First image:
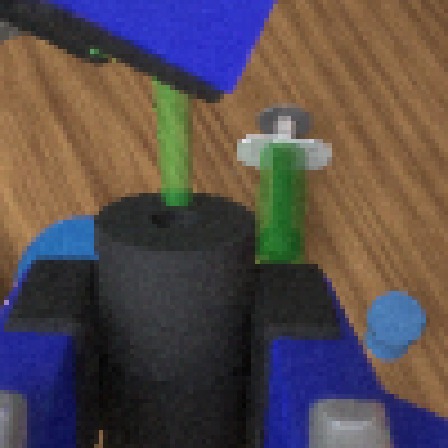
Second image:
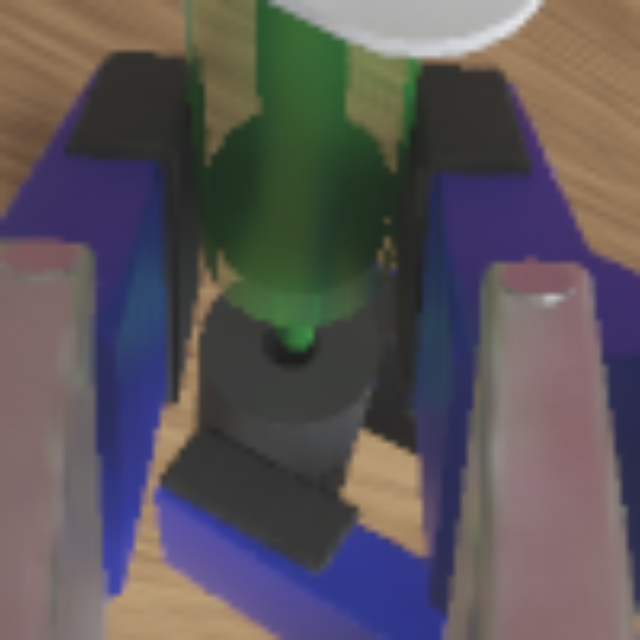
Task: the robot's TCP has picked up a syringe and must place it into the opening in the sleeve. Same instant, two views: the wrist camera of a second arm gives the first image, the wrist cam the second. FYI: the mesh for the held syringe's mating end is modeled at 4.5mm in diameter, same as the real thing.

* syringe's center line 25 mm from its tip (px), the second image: (299, 206)
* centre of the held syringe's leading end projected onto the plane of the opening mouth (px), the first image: (177, 220)
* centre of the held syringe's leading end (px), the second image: (296, 333)
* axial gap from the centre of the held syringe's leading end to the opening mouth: 2.4 mm
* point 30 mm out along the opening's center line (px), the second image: (316, 183)
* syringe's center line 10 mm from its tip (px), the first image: (174, 119)
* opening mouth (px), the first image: (176, 219)
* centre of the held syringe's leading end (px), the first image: (178, 201)
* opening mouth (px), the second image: (290, 343)
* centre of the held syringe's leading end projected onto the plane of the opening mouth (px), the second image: (294, 344)
